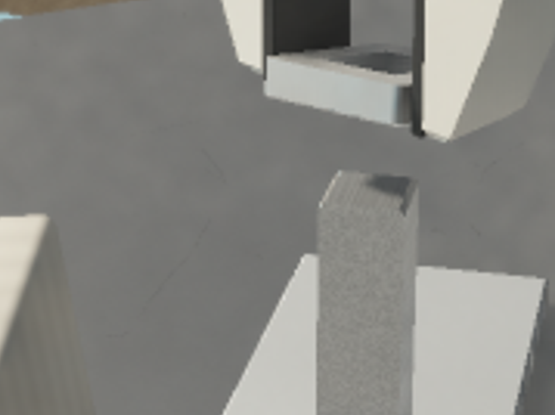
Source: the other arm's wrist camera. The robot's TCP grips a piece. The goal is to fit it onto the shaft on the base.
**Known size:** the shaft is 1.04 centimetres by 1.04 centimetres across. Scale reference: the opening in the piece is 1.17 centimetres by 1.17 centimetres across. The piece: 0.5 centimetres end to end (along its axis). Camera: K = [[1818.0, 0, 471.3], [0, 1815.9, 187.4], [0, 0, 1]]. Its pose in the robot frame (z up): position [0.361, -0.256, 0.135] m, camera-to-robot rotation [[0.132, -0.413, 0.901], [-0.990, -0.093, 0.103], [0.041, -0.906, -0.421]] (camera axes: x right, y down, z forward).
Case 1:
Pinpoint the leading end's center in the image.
[388, 101]

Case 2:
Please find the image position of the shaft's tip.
[369, 189]

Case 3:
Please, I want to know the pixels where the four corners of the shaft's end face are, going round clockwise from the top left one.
[341, 170], [411, 177], [399, 208], [325, 200]

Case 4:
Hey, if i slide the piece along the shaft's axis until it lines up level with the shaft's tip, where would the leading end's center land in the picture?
[386, 178]

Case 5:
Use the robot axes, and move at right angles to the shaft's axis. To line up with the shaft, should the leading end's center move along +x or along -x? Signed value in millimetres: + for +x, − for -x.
-3.5

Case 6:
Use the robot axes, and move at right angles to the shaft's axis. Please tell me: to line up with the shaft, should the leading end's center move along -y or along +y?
+y

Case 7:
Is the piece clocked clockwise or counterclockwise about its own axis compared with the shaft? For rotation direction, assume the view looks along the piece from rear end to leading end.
clockwise

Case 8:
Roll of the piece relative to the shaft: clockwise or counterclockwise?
clockwise

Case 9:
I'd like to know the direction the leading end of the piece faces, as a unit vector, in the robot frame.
[-0.20, 0.00, -0.98]

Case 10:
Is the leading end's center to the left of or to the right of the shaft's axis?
right

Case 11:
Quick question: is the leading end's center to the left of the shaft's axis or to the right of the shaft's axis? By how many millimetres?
2.0 mm right

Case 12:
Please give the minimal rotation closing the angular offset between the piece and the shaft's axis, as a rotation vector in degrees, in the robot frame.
[0, -12, 0]

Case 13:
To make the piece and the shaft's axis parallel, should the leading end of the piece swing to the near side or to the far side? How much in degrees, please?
11 degrees to the far side

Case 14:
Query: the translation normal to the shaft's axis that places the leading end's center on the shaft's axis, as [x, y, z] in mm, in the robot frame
[-3.5, 1.4, 0.0]

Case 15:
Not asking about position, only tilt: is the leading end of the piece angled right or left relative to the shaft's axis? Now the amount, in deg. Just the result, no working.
2 degrees left

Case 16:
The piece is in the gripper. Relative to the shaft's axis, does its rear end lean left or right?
right

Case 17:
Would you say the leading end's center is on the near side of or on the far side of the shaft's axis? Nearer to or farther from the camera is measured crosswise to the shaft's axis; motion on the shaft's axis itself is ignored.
far side

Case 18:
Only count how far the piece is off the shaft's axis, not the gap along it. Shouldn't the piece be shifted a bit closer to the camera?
Yes
